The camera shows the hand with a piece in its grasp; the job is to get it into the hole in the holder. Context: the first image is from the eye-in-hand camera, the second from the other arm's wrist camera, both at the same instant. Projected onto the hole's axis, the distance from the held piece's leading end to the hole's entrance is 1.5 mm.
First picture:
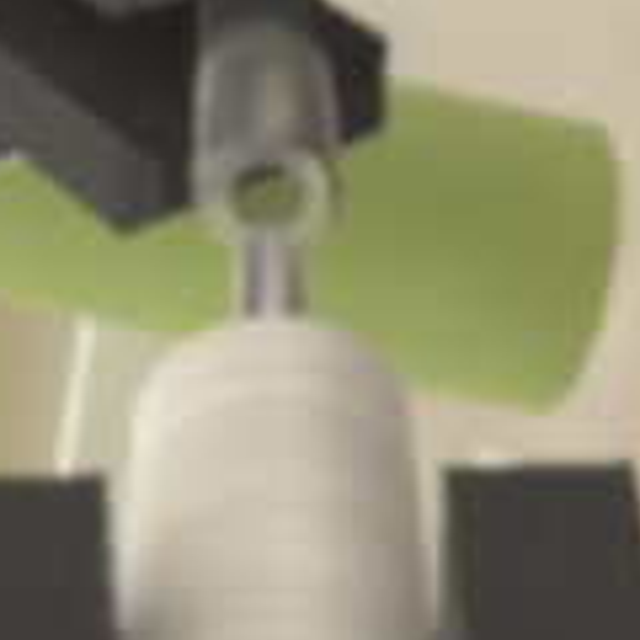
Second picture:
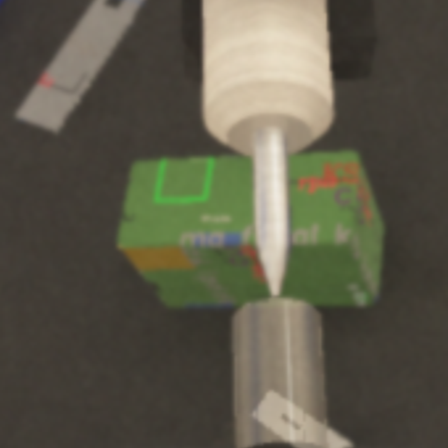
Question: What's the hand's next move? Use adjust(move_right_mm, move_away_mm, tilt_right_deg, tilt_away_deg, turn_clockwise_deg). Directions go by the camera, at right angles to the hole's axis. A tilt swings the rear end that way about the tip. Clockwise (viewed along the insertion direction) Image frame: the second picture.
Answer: adjust(0.0, 0.0, 0, 0, 0)
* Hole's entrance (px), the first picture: (267, 198)
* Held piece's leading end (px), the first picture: (267, 214)
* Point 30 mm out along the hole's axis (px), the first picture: (277, 605)
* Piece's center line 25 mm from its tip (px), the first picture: (276, 545)
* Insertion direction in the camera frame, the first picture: [-0.01, -0.45, 0.89]
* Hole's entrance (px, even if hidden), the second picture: (276, 313)
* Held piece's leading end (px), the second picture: (275, 296)
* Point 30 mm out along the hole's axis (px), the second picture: (265, 21)
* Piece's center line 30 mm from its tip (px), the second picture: (264, 8)
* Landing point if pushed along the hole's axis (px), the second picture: (276, 313)
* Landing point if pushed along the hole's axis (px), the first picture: (267, 198)
